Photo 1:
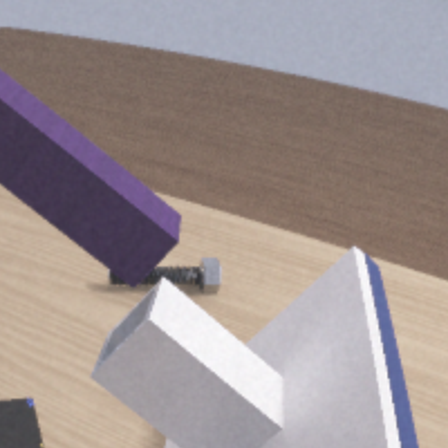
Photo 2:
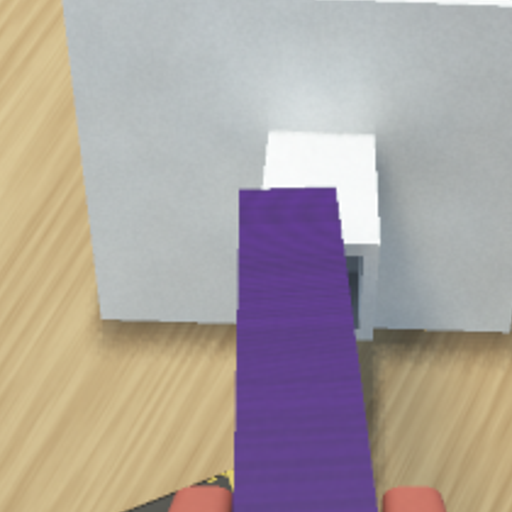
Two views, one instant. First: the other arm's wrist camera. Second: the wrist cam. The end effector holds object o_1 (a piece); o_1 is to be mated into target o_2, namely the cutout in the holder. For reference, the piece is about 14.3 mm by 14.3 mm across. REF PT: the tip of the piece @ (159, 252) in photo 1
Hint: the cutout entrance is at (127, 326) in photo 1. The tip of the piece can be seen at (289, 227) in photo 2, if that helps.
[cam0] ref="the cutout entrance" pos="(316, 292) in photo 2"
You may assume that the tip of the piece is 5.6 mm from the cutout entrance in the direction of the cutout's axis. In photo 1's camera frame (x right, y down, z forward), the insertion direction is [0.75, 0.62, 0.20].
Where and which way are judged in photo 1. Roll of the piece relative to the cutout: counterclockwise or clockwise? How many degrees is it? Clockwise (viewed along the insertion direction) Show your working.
Across its tip, its midline runs from (137, 274) to (181, 228)
Matched to the cutout, that would run from (137, 273) to (181, 229)
So it's rolled about 2° counterclockwise
=> counterclockwise, 2°
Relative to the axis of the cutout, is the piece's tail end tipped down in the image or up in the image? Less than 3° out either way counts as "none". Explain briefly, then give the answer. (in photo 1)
Tip at (159, 252)
30 mm back along its center line: (48, 163)
If it were straight, that would be at (50, 160)
The difference has a component of 3.9 px down in the image
At about 4.83 px/mm, that's 3.9 / 4.83 = 0.8 mm
Its tail end leans asin(0.8 / 30) = 2° that way, so its tip points up in the image
=> none
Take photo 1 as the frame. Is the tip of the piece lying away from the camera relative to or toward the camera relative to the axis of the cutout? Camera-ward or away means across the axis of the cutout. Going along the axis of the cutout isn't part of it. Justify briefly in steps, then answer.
Photo 1: tip at (159, 252), cutout at (127, 326)
Photo 2: tip at (289, 227), cutout at (316, 292)
Let g be the gap along the axis, d the offset away from photo 1's camera, and s the offset downward in photo 1
s ≈ -16.6 mm
In photo 1 it looks 4.7 mm out along the axis: 0.98 g + 0.19 d + 0.01 s = 4.7
In photo 2 it looks -4.5 mm across the axis (right is positive): -0.9 d + 0.44 s = -4.5
Solving: g = 5.6 mm, d = -3.1 mm
=> toward
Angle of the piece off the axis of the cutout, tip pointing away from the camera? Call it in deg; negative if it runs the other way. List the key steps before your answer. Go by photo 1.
If it were straight, the piece would be seen about 81° from end-on
It's seen about 77° from end-on
Its tail end leans 81 - 77 = 4° toward the camera, so its tip points away from the camera
=> 4
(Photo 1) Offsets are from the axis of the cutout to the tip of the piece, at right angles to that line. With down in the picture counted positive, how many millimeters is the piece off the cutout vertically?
-16.6 mm
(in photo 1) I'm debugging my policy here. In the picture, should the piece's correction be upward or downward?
Downward
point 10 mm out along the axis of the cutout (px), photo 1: (92, 297)
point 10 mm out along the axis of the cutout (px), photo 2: (315, 329)
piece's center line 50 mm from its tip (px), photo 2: (301, 465)
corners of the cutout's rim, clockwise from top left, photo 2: (271, 253), (363, 256), (359, 328), (271, 325)
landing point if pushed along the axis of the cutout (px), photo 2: (290, 207)
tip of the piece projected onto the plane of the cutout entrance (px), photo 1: (178, 268)
